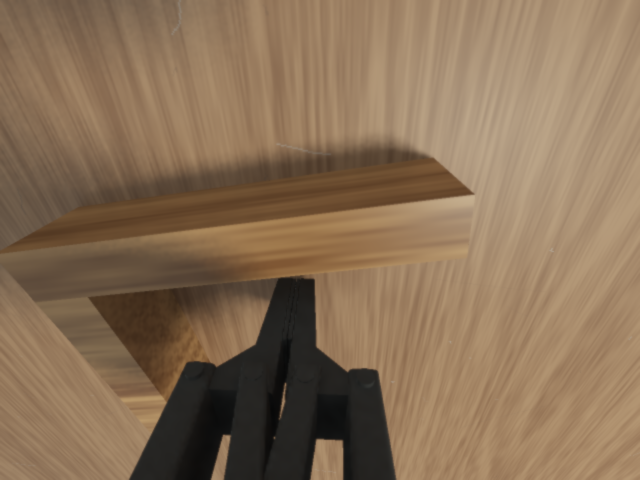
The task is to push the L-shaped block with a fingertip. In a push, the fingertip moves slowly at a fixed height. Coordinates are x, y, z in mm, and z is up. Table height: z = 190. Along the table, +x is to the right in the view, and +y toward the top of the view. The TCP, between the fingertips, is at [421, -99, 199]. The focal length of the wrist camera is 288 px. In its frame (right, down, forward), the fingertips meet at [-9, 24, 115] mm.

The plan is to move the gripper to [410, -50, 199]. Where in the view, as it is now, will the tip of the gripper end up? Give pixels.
[255, 182]

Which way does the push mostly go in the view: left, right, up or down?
up

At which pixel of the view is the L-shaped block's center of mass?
[197, 285]

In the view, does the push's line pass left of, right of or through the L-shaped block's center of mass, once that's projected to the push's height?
Right of it

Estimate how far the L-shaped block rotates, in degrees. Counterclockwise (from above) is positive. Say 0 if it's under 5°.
21

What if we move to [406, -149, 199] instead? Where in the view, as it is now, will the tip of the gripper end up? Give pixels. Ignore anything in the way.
[270, 375]

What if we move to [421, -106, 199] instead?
[297, 313]

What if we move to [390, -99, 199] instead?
[218, 298]

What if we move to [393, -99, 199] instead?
[227, 298]

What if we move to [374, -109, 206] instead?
[179, 326]
